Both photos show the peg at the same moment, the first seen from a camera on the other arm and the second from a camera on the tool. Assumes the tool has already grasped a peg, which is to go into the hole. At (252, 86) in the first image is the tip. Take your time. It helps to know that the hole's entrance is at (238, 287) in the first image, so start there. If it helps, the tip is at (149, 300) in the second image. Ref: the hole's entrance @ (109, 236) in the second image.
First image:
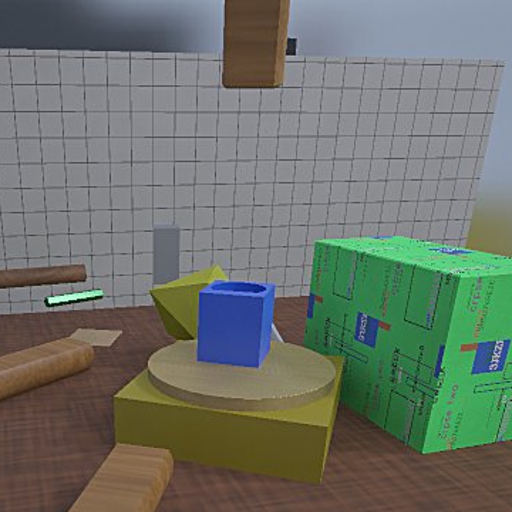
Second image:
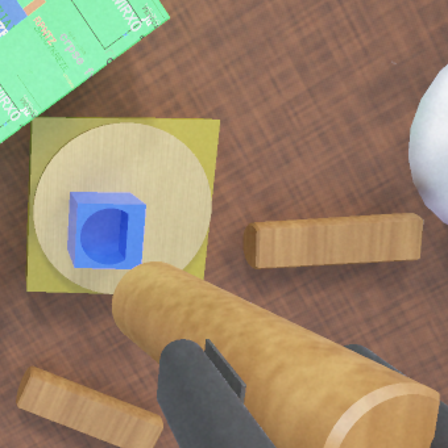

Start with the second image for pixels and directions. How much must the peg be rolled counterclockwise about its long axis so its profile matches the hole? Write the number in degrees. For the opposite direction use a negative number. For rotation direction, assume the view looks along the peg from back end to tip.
0
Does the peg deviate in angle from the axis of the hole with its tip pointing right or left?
Left
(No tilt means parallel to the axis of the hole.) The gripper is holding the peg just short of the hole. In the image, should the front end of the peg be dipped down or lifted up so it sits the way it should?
up
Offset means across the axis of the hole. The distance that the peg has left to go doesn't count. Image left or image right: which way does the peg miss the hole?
Image left
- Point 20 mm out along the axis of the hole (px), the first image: (241, 242)
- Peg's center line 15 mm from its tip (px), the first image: (254, 41)
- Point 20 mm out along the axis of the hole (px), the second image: (118, 248)
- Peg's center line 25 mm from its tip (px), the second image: (197, 331)
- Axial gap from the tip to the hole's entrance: 80.1 mm
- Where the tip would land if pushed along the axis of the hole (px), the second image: (104, 236)
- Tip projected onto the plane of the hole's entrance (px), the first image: (239, 287)
